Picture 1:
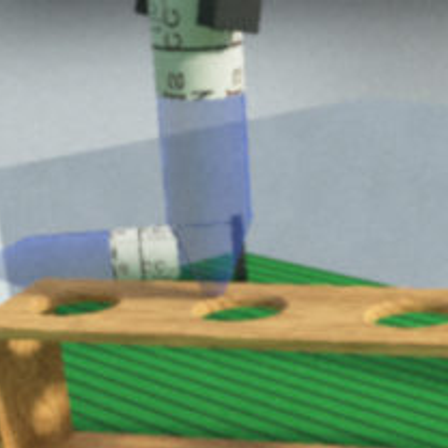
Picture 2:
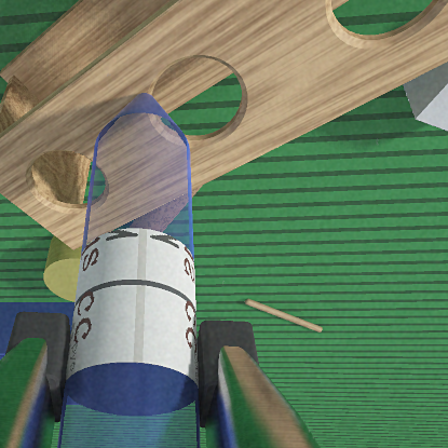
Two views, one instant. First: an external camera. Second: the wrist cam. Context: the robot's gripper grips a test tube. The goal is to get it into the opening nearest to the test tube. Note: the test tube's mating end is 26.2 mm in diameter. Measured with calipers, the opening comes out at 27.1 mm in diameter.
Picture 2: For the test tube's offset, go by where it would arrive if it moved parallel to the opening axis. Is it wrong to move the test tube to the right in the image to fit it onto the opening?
No
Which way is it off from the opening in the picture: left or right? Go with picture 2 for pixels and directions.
Left
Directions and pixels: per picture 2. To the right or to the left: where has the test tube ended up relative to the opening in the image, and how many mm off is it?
To the left, 15.6 mm
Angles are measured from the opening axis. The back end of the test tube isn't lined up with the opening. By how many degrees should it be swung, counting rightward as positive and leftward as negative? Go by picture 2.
-2°
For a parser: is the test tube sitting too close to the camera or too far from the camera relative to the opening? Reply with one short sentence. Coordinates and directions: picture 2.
It is too close to the camera.
